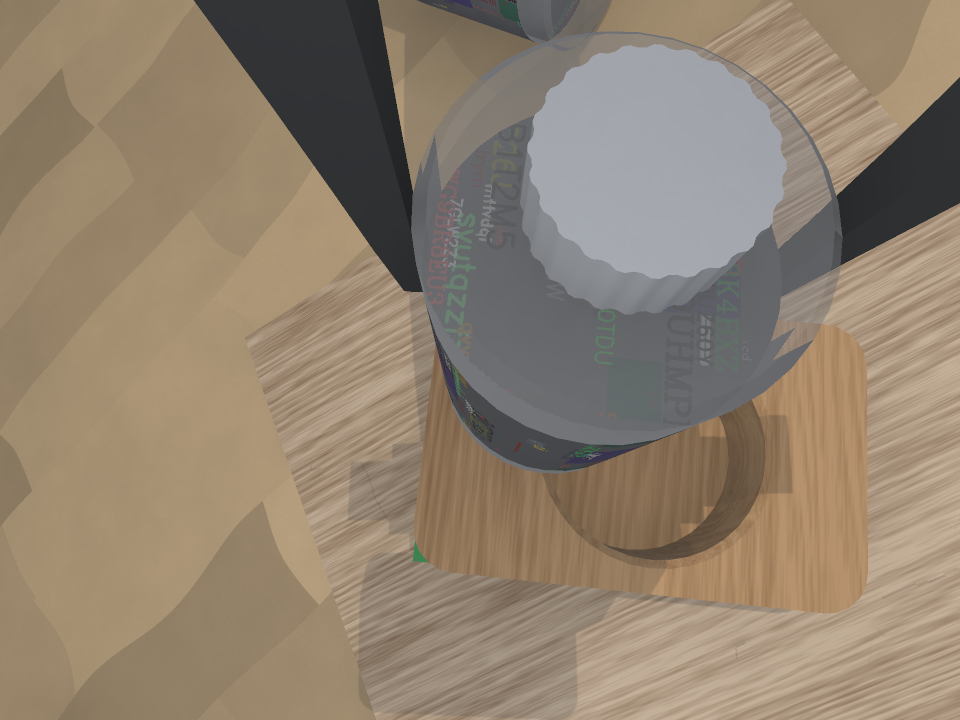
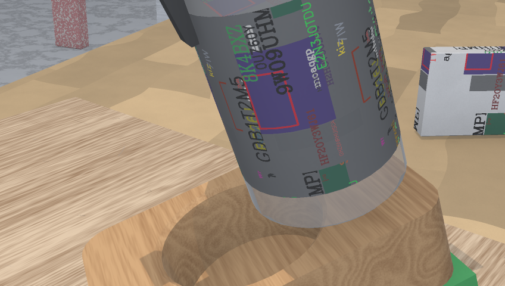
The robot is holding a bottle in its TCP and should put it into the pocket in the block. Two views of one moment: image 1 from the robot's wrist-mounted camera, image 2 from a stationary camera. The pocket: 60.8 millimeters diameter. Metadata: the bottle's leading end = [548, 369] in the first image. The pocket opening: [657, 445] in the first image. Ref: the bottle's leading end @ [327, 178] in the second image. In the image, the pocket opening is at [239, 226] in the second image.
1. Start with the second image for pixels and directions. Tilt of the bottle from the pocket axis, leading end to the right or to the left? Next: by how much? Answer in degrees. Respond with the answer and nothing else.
0°
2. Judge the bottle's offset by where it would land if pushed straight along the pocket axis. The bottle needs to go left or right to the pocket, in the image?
Left
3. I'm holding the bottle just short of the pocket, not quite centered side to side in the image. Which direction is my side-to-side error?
Rightward.
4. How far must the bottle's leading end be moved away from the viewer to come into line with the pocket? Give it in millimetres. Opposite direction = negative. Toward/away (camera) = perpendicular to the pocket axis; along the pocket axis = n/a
8.7
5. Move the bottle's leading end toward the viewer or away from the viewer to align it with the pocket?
Away
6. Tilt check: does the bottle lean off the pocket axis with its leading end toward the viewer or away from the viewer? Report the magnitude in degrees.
2° away
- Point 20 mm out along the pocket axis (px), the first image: [678, 440]
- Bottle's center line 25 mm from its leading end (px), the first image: [561, 345]
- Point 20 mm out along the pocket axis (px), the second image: [221, 181]
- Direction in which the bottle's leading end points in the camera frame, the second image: [0.29, 0.81, 0.51]
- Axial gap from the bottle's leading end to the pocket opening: 12.6 mm
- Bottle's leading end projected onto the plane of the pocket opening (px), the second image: [336, 208]
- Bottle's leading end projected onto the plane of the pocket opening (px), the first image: [544, 377]
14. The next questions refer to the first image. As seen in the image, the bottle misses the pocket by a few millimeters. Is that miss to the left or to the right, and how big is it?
To the left, 30.5 mm
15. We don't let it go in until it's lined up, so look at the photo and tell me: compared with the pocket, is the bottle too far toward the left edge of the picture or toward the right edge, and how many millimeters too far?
Toward the left edge, 30.5 mm
